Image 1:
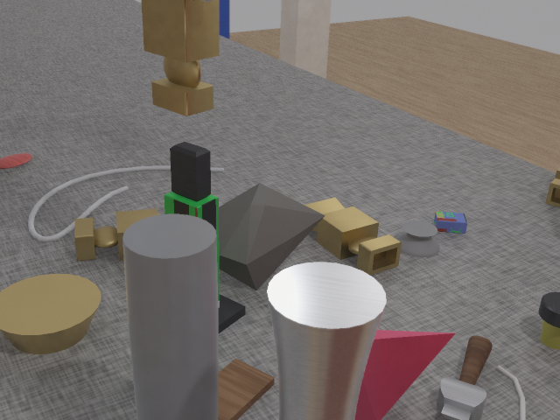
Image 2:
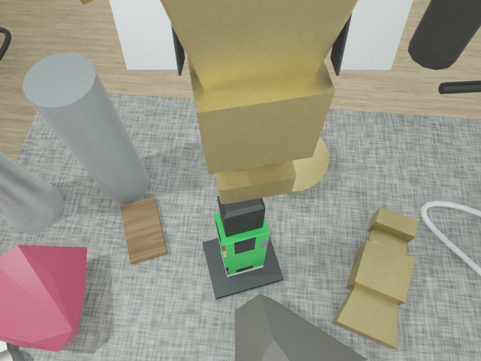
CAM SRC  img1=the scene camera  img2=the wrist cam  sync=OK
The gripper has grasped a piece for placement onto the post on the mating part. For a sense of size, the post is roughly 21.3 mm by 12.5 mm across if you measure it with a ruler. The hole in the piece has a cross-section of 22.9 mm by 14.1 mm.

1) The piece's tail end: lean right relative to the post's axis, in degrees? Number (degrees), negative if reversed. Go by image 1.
0
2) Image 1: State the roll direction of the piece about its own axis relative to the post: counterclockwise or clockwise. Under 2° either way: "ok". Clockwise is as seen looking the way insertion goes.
clockwise
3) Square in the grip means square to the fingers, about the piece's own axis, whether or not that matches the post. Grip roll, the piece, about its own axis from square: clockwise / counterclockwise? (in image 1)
counterclockwise
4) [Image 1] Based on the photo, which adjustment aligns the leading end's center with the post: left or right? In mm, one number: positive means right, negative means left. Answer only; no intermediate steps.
+3.3
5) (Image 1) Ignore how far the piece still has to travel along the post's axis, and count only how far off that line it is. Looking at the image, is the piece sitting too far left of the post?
Yes
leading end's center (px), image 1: x=183, y=106
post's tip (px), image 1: x=190, y=146
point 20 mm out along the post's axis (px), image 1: x=189, y=114
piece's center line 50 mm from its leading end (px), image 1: x=180, y=19
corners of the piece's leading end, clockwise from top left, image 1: x=151, y=104, x=180, y=97, x=214, y=108, x=186, y=116
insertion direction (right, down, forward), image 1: [-0.04, 0.89, 0.45]
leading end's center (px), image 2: x=251, y=175
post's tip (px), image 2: x=241, y=200
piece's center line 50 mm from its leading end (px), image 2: x=255, y=100
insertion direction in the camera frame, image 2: [0.00, 0.44, 0.90]
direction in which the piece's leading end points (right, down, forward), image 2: [0.00, 0.44, 0.90]
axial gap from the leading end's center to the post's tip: 23.9 mm
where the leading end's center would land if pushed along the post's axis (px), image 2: x=250, y=198
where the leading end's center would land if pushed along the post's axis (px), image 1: x=184, y=144
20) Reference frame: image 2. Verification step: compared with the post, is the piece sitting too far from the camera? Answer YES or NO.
YES
